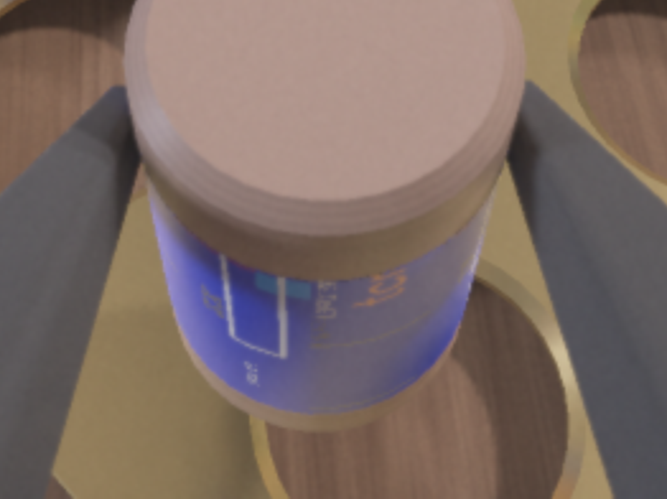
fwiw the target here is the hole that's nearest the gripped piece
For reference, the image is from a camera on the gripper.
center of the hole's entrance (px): (417, 404)
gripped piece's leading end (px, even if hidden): (318, 285)
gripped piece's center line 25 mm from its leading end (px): (320, 193)
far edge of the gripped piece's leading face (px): (331, 169)
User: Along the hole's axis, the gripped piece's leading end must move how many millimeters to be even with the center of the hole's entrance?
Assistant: Hard to tell from nearly end-on: roughly 23 to 43 mm. A side view would settle it.
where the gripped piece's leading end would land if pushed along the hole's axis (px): (320, 361)
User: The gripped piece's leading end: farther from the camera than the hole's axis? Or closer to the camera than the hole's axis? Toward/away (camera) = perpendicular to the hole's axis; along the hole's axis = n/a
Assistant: farther
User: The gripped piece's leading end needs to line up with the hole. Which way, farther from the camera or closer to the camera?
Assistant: closer
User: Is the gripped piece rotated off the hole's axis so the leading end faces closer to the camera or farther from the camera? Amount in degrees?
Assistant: 2° closer
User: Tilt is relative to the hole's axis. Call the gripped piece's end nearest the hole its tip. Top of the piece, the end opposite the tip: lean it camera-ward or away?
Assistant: Camera-ward
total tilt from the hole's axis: 3°
